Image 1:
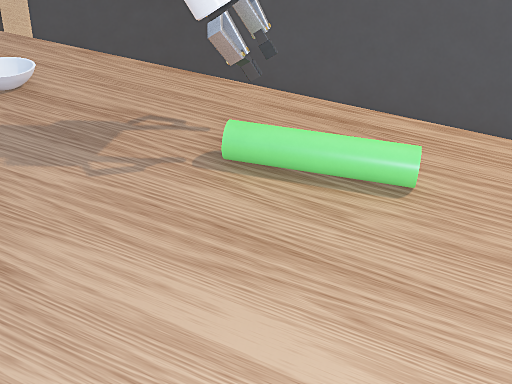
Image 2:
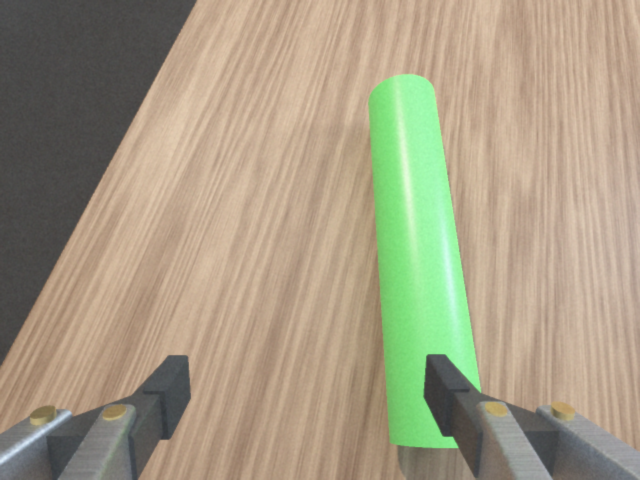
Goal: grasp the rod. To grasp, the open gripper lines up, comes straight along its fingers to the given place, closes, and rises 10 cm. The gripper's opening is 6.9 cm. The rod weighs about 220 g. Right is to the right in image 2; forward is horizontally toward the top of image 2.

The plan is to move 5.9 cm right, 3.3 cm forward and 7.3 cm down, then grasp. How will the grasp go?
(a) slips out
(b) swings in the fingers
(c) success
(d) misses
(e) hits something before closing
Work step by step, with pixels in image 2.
Open fingertips: (357, 316) and (491, 316)
Their height above the table: 0.9 cm
Way in: clear.
The fingers overlap it by 4.2 cm from their tips.
Width at the pads: 4.0 cm
Once gripped, the pads press on it head-on.
Weight: about 220 g
Center of mass: (415, 239)
The pads can hold that.
Answer: c
